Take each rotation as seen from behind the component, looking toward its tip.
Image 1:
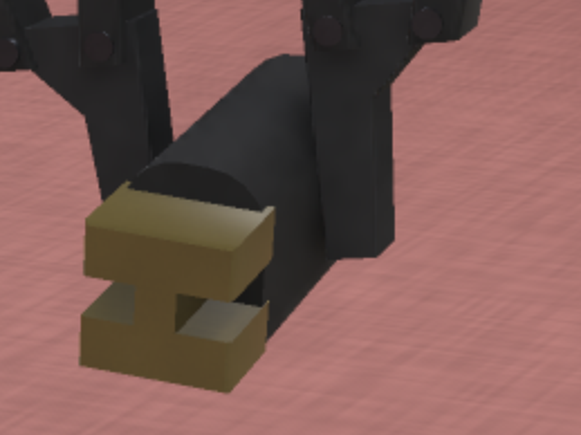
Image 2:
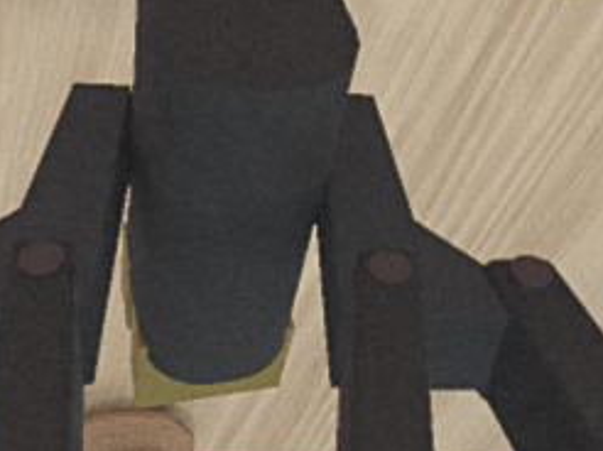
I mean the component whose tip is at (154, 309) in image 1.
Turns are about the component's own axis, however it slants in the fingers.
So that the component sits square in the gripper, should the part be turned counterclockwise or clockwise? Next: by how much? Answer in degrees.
12° clockwise
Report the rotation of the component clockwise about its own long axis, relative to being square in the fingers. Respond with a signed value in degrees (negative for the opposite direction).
-12
